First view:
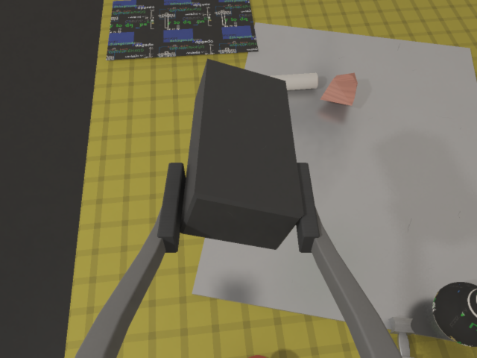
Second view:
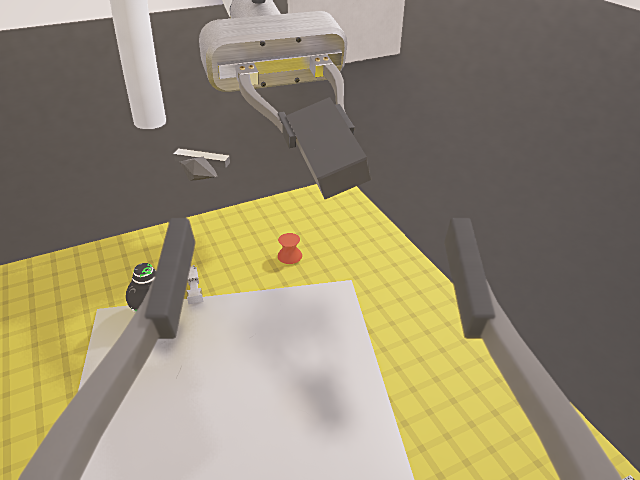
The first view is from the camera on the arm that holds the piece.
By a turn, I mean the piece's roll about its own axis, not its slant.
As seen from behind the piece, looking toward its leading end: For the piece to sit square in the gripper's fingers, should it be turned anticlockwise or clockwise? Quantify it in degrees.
anticlockwise, 18°
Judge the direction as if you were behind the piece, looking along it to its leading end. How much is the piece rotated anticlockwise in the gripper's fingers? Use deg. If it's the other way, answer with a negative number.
-18
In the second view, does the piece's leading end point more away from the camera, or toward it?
toward
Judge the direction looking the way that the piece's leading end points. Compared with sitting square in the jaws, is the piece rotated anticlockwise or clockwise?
clockwise
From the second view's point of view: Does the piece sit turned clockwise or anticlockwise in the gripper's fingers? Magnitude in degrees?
anticlockwise, 18°
